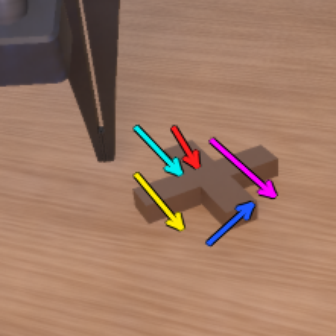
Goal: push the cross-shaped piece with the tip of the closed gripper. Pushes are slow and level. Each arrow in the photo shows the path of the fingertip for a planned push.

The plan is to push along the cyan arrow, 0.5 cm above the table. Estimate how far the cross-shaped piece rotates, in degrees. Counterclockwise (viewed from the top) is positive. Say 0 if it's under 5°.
7
